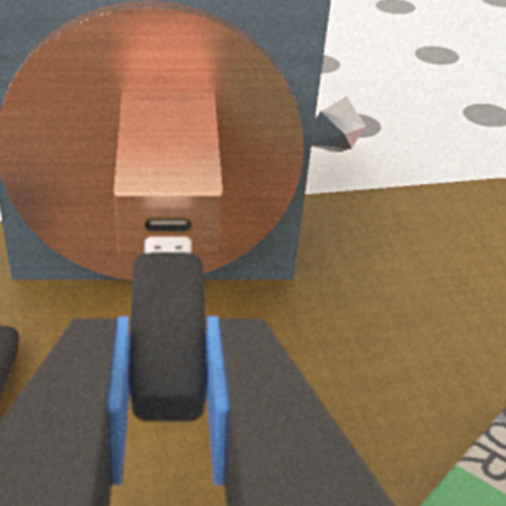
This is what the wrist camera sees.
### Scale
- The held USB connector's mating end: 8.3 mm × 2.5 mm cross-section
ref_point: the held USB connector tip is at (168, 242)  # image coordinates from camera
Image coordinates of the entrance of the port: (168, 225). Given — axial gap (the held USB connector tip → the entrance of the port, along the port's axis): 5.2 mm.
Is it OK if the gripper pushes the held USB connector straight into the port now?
Yes. It's lined up and straight, so guide it straight in.
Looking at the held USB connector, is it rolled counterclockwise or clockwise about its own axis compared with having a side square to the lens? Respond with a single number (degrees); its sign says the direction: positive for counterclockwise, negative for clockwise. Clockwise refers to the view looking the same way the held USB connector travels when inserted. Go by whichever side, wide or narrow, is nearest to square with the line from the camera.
0
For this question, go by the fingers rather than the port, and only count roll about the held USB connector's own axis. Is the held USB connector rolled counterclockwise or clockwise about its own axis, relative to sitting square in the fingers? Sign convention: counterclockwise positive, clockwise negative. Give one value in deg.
0
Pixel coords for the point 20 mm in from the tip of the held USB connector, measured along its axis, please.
(168, 315)
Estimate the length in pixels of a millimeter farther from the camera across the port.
4.5
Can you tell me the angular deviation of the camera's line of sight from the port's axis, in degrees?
35
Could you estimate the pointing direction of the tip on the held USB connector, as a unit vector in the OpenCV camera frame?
[0.00, -0.71, 0.70]
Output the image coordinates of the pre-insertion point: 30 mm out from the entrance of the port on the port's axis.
(168, 335)
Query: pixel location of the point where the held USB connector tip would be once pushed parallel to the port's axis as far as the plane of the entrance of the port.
(168, 225)
